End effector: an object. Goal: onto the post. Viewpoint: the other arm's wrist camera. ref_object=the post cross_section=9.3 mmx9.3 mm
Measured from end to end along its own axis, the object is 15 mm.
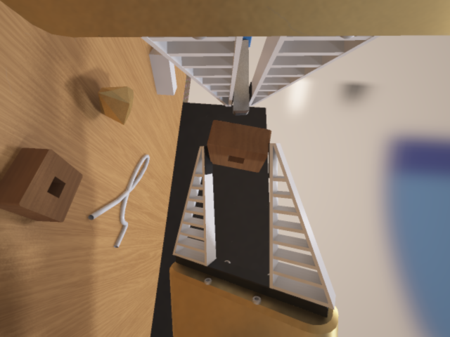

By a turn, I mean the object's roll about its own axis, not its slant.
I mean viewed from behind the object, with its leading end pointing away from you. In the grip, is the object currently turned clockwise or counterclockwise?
clockwise
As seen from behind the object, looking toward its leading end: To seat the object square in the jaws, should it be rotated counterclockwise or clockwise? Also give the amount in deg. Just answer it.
28.9° counterclockwise
